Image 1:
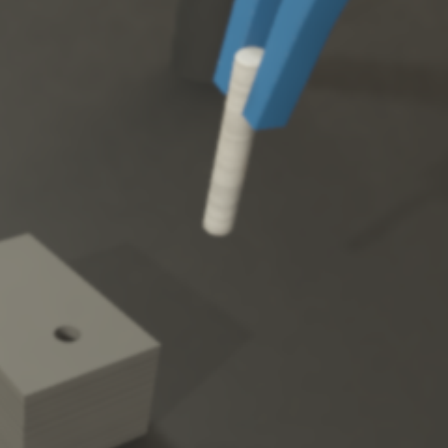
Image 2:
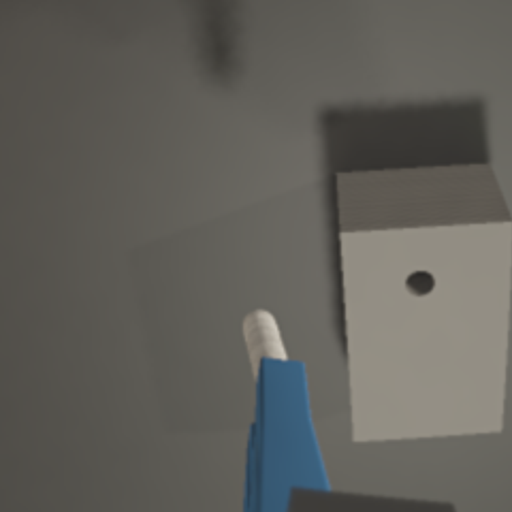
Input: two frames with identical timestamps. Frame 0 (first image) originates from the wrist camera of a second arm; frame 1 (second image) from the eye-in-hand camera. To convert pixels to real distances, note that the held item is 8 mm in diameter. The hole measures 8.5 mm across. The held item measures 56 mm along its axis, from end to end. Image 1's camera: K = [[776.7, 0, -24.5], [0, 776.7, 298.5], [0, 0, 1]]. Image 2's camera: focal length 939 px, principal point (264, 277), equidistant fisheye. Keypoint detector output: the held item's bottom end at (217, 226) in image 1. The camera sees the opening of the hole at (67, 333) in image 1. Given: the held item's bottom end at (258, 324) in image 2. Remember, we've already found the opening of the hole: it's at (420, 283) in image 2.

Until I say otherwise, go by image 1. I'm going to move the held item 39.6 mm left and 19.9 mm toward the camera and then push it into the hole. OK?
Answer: Not yet. Tilt the held item's back end 15° away from the camera, pivoting on its leading end. Then make that move, and push it straight in.

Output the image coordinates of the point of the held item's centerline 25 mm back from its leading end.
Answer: (232, 158)

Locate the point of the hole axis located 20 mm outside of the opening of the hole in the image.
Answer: (71, 279)

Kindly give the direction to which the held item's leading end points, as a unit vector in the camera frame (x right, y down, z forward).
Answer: [0.08, 0.66, 0.75]

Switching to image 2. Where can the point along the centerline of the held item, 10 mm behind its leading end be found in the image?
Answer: (263, 341)

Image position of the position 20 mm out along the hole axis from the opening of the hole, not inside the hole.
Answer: (427, 324)

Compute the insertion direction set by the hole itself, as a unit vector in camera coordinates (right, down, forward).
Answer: [0.04, -0.54, 0.84]

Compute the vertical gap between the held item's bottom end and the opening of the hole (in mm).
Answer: 31.6

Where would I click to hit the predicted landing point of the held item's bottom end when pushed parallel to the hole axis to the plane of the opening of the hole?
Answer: (263, 258)

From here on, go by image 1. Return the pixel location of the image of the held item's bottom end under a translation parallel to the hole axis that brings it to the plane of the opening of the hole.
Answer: (201, 313)
